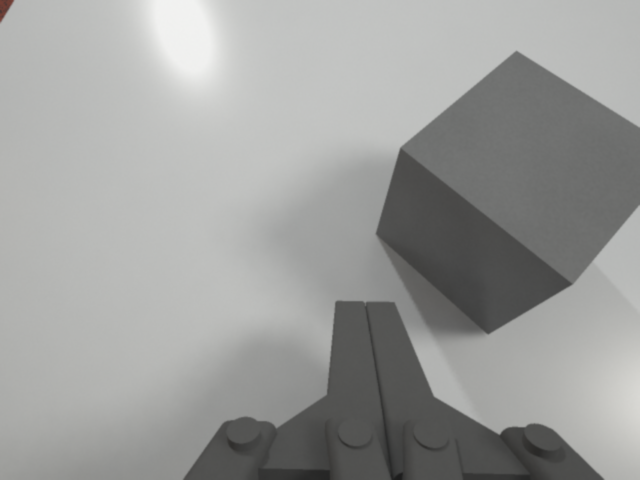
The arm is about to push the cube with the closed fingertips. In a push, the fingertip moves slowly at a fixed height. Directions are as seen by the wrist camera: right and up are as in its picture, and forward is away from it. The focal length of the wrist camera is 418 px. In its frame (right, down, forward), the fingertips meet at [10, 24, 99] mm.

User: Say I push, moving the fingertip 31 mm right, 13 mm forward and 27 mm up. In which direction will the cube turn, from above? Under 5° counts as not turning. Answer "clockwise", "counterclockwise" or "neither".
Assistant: neither

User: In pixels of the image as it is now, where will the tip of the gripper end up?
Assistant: [474, 226]

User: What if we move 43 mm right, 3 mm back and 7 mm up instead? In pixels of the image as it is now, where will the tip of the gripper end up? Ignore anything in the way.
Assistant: [551, 311]
